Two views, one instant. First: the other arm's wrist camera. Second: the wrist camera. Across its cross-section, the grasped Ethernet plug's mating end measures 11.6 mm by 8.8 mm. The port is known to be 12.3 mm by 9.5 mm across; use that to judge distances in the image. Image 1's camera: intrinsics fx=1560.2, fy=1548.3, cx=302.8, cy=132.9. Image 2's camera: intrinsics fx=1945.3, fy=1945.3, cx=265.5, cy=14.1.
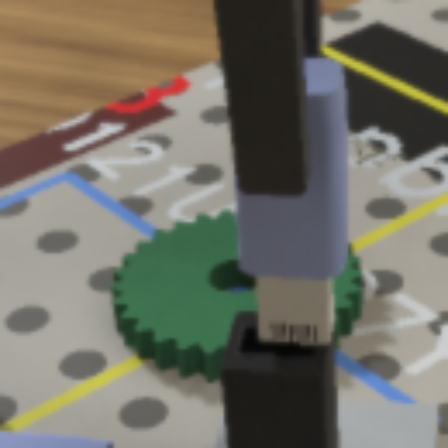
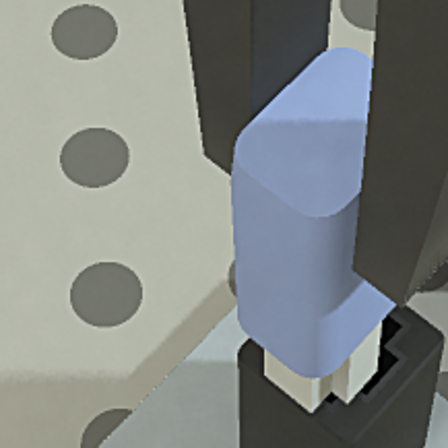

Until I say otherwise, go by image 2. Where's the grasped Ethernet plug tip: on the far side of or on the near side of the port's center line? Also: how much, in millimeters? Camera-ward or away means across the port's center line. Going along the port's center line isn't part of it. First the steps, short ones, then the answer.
Image 2: tip at (322,357), port at (341,344)
Image 1: tip at (297,331), port at (278,341)
Let g be the gap along the axis, d the offset away from image 2's camera, and s the offset to the right in image 2
s ≈ -1.9 mm
In image 2 it looks -1.5 mm out along the axis: 0.42 g + 0.91 d + 0.01 s = -1.5
In image 1 it looks 1.5 mm out along the axis: 0.79 g - 0.26 d + 0.55 s = 1.5
Solving: g = 2.3 mm, d = -2.7 mm
Answer: Near side, 2.7 mm
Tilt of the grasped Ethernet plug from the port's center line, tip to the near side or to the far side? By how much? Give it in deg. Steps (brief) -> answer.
If it were straight, the grasped Ethernet plug would be seen about 24° from end-on
It's seen about 24° from end-on
Its upper end leans 24 - 24 = 0°
Answer: 0 deg
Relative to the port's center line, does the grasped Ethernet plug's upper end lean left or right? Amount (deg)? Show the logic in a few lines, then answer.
Tip at (322,357)
30 mm back along its center line: (327,229)
If it were straight, that would be at (331,226)
The difference has a component of 4.1 px left
At about 10.47 px/mm, that's 4.1 / 10.47 = 0.4 mm
Its upper end leans asin(0.4 / 30) = 1° that way, so its tip points right
Answer: Left, 1 deg
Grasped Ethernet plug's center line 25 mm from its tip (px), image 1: (292,206)
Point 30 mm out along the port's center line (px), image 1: (268,190)
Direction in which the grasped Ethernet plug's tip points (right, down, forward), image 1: [0.03, 0.86, 0.50]
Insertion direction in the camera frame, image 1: [0.04, 0.87, 0.50]
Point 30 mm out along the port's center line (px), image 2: (352,214)
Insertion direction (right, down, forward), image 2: [0.00, 0.56, 0.83]
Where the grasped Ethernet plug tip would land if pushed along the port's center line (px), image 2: (322,365)
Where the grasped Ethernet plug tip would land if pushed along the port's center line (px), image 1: (297,342)
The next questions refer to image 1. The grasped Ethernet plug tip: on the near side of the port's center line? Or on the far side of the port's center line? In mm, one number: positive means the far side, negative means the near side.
-0.6
